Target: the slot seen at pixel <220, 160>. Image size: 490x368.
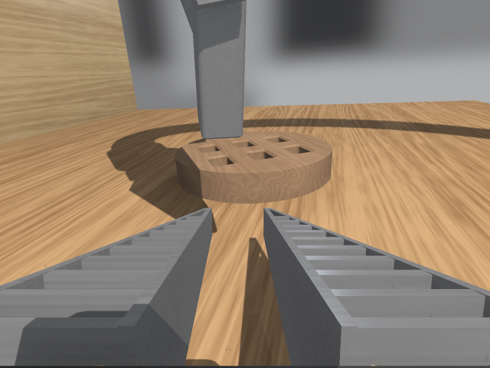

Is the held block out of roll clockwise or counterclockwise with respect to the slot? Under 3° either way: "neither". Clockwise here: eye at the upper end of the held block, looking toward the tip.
Clockwise
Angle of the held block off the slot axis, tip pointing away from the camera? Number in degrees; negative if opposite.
11
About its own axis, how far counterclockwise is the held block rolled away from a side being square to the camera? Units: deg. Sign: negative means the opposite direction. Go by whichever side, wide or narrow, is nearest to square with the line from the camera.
7
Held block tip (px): [219, 127]
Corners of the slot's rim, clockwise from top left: [207, 157], [226, 154], [235, 162], [214, 166]
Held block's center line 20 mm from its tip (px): [218, 82]
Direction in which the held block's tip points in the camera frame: [-0.01, 0.85, 0.53]
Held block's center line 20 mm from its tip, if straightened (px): [215, 81]
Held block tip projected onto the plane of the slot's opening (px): [227, 228]
